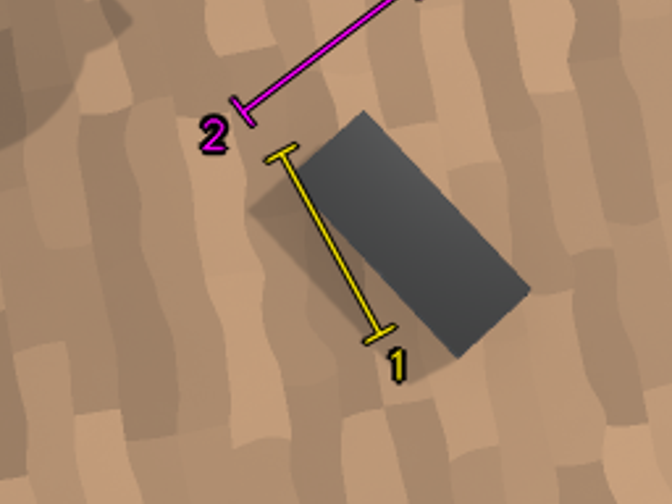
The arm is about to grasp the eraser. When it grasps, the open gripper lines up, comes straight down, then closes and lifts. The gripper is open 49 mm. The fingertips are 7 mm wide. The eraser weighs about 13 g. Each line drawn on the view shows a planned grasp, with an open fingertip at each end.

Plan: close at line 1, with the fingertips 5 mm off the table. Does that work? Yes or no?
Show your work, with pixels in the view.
Open fingertips: [281, 153] and [379, 334]
Way in: clear.
The fingers overlap it by 8 mm from their tips.
They meet a corner or a slope.
That's too steep for friction to hold.
Answer: No
